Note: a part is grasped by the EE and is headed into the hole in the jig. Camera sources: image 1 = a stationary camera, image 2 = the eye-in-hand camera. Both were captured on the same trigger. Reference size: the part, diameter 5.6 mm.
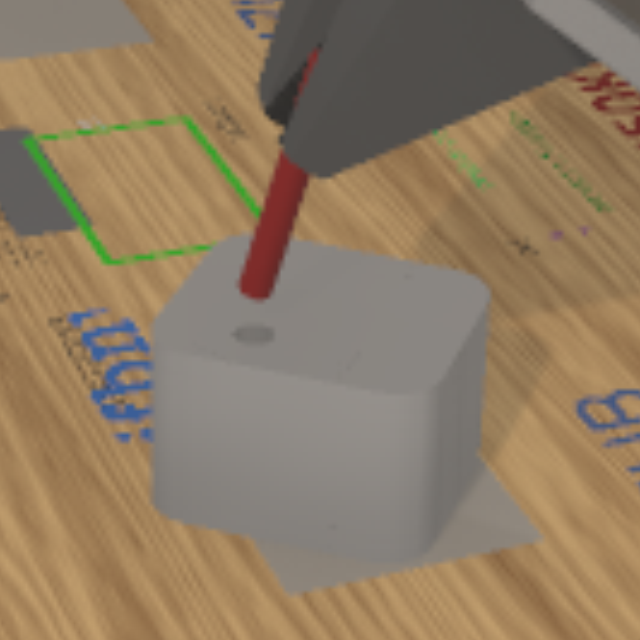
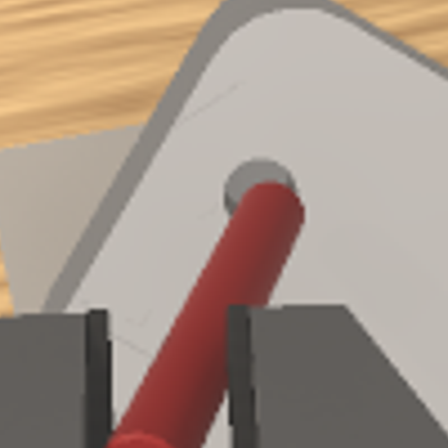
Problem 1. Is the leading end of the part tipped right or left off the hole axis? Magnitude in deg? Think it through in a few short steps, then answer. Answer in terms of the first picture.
Leading end at (254, 289)
20 mm back along its center line: (285, 195)
If it were straight, that would be at (257, 178)
The difference has a component of 28.3 px right
At about 6.51 px/mm, that's 28.3 / 6.51 = 4.3 mm
Its tail end leans asin(4.3 / 20) = 12° that way, so its leading end points left
Final answer: left, 12°
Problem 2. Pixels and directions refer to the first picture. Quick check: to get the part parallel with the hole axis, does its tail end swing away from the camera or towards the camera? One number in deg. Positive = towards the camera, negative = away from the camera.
-11
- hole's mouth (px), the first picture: (254, 334)
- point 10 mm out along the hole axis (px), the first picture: (255, 280)
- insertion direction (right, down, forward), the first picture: [-0.10, 0.86, 0.49]
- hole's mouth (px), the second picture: (260, 195)
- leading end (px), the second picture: (272, 212)
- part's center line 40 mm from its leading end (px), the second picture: (165, 425)
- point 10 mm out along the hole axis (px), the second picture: (266, 216)
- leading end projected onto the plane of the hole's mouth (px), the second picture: (267, 195)
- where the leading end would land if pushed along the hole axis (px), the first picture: (254, 332)
